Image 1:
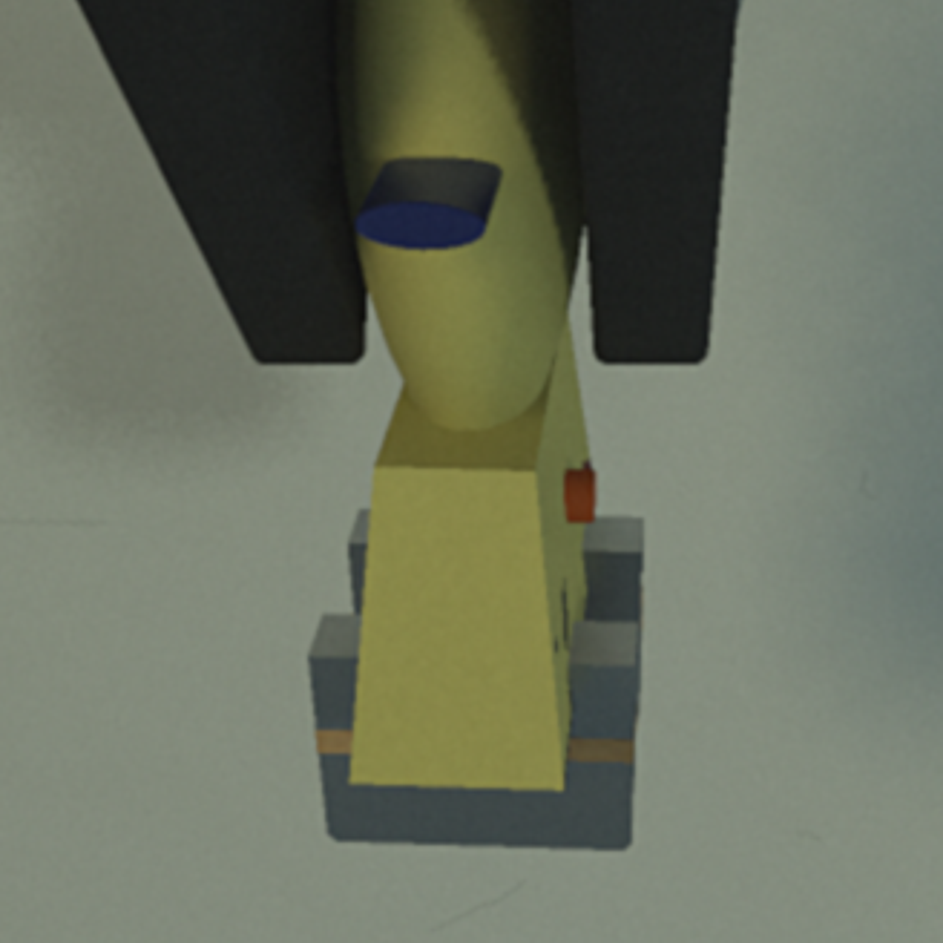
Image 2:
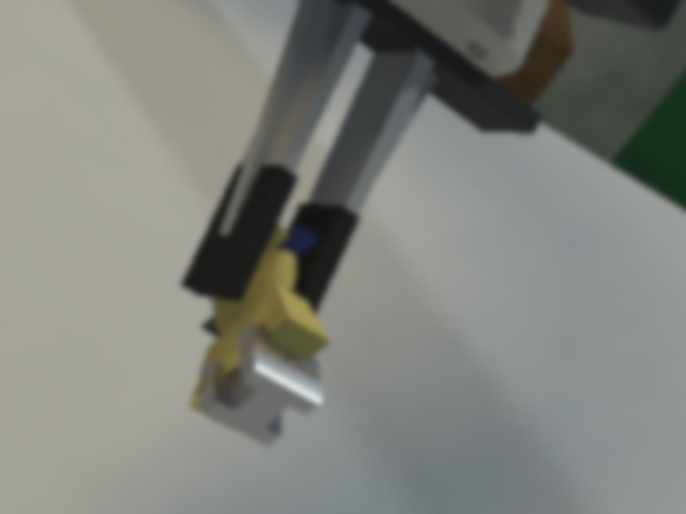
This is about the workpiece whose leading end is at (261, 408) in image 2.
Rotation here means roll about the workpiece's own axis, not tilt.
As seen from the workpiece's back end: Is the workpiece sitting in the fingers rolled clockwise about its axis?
Yes
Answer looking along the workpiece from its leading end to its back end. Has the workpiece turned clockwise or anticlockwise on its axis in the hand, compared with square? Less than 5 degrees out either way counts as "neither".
neither
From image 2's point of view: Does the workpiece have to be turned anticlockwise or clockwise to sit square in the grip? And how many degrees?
Clockwise, 2 degrees
